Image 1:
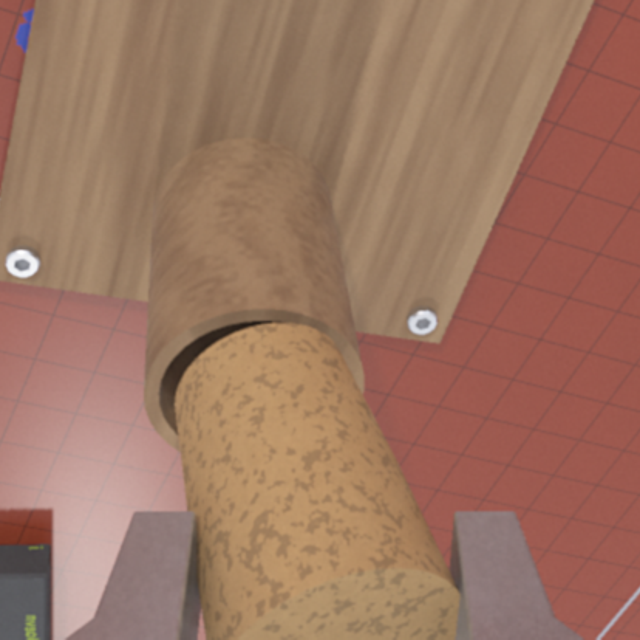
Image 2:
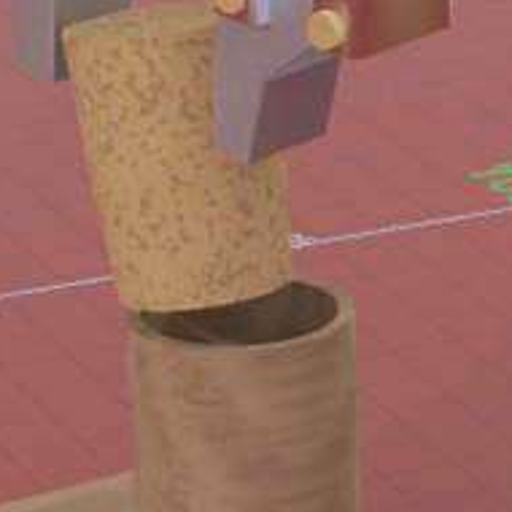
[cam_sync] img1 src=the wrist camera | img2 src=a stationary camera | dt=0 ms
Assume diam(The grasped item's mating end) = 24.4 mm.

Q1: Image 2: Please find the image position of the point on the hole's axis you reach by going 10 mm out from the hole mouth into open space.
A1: (238, 236)

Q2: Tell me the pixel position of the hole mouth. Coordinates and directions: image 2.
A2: (240, 310)

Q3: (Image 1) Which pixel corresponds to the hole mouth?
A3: (255, 392)

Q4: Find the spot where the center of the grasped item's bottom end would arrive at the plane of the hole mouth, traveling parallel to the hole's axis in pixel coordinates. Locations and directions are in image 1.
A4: (259, 362)

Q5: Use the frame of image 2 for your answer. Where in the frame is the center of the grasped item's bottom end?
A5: (206, 288)

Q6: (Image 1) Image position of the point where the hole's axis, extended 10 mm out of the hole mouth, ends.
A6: (259, 455)

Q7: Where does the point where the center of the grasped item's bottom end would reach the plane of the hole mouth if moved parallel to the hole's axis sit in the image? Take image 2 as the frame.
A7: (207, 320)

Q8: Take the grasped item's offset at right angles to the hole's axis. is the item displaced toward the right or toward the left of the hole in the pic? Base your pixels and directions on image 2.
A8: toward the left

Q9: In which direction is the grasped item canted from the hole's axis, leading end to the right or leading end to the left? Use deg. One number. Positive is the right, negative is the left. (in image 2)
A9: 6

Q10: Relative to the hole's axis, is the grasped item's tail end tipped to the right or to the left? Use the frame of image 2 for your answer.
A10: Left

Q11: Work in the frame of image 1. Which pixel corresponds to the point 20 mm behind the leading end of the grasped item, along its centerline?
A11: (303, 526)

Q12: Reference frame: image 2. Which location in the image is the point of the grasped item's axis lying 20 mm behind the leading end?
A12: (183, 133)

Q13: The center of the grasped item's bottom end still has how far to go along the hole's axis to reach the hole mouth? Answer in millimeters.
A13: 4.4 mm

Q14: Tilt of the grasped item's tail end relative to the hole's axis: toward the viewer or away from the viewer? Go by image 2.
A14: Away

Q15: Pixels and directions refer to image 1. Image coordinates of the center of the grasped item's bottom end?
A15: (261, 388)

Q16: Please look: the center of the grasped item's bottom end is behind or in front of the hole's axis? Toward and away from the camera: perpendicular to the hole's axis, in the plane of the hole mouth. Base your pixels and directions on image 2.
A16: In front
